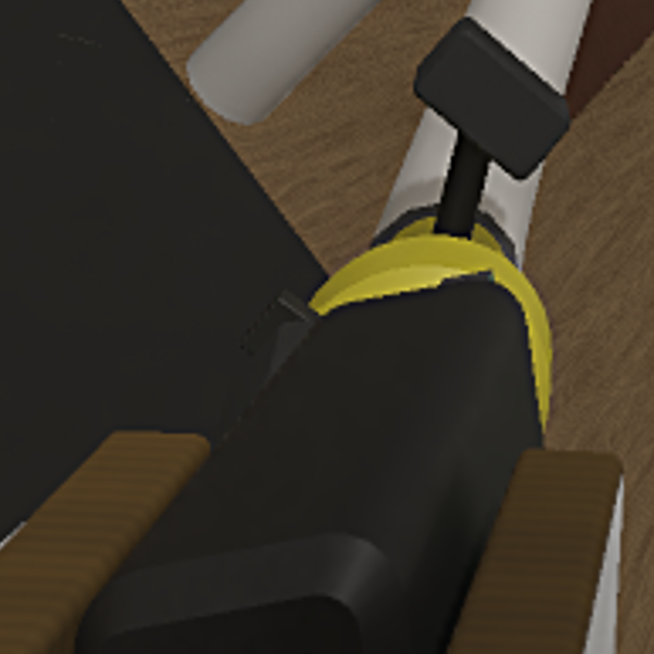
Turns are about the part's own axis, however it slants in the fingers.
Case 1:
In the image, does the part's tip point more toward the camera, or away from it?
away

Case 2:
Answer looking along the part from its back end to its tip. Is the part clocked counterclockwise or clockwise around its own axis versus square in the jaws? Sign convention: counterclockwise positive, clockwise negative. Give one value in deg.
12
